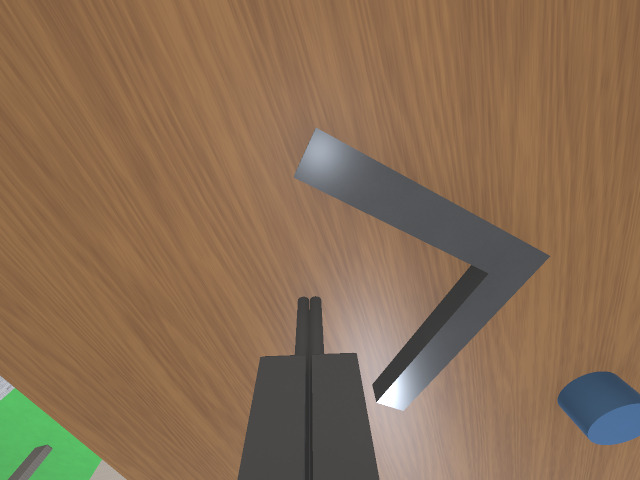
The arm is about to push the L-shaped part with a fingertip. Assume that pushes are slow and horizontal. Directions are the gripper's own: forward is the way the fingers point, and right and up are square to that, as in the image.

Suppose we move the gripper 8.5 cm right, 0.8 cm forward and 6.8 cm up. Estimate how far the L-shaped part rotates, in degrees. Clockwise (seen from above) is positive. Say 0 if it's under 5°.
36

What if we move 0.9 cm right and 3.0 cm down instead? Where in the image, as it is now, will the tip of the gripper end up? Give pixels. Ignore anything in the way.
(328, 344)

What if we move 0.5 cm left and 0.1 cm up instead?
(298, 302)

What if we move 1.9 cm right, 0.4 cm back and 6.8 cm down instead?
(345, 391)
